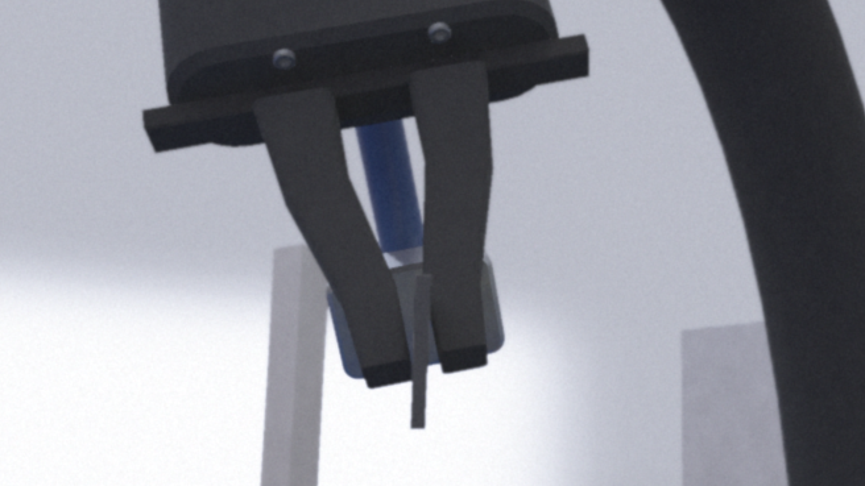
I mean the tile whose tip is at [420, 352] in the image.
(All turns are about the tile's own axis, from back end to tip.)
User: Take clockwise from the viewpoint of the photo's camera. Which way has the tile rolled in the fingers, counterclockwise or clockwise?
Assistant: Clockwise
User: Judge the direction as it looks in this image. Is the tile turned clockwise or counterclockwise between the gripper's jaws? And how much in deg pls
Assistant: Clockwise, 13 degrees
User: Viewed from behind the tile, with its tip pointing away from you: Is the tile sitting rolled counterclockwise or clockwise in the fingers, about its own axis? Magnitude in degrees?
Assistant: Counterclockwise, 13 degrees
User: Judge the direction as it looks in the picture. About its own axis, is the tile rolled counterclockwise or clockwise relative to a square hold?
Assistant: Clockwise
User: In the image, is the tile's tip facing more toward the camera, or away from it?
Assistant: Toward
